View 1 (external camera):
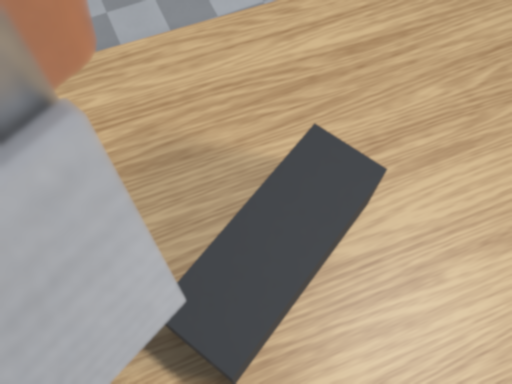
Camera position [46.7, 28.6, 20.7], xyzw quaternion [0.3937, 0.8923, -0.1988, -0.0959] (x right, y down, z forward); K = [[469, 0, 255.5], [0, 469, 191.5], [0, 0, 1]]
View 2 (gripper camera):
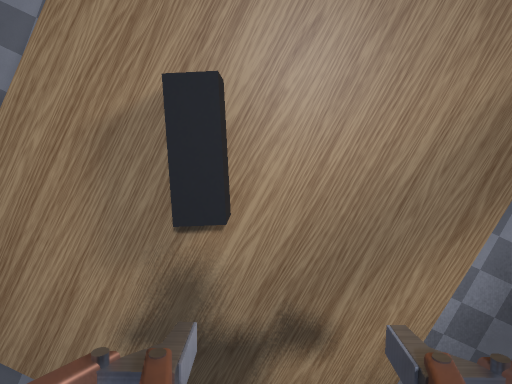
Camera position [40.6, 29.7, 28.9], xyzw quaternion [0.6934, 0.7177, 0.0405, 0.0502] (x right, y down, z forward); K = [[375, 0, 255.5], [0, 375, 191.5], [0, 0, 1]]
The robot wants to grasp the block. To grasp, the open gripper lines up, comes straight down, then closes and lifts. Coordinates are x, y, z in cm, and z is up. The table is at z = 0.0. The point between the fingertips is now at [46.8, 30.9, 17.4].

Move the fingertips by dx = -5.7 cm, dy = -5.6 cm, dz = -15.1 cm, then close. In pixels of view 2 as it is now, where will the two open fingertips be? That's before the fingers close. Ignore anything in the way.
[155, 148] and [241, 149]

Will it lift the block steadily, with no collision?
Yes.

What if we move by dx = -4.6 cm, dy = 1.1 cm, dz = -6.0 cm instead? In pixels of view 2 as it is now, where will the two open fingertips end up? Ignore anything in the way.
[244, 179] and [375, 180]
